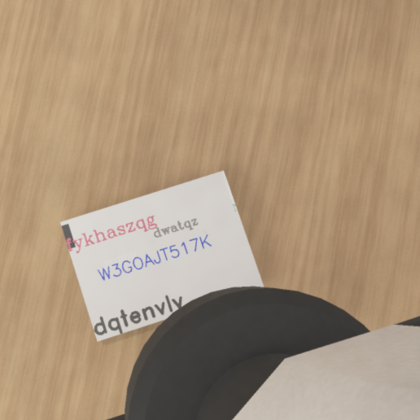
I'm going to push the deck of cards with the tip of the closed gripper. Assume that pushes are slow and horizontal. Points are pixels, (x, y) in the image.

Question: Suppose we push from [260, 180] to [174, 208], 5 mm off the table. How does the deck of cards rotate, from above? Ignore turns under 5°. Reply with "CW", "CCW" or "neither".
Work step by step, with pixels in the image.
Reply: In the image, it goes mostly left.
The center of mass is at [159, 255].
The push's line passes above the center of mass.
Pushing left, above the center of mass, turns it counterclockwise.
Answer: CCW
